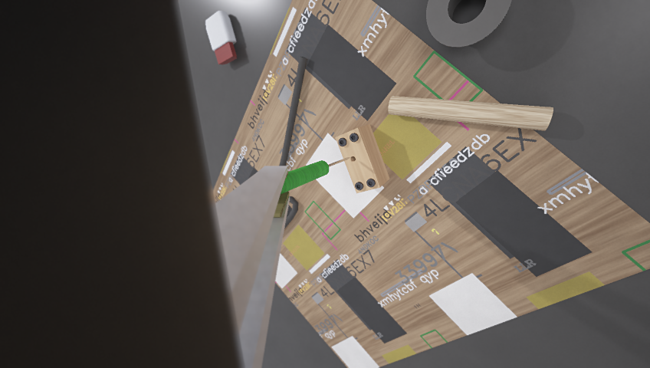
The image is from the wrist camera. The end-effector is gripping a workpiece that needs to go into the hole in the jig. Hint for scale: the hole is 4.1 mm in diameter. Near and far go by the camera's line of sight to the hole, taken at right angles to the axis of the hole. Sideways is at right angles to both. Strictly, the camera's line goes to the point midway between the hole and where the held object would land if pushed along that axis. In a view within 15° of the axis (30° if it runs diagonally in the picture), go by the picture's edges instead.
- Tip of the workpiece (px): (349, 157)
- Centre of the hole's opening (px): (352, 159)
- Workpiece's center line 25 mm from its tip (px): (330, 165)
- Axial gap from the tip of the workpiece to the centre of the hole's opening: 4.3 mm
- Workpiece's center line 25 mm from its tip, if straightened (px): (333, 165)
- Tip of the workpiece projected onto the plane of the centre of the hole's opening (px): (352, 156)
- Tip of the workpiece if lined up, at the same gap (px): (350, 160)
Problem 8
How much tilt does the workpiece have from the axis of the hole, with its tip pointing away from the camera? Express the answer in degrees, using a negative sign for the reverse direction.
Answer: -4
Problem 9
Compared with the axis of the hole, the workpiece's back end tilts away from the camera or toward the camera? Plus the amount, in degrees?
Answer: Away, 4°
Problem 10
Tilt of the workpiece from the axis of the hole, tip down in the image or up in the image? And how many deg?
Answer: Down, 3°
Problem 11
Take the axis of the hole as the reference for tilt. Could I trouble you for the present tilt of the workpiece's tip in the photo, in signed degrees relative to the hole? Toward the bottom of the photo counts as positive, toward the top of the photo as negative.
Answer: +3°
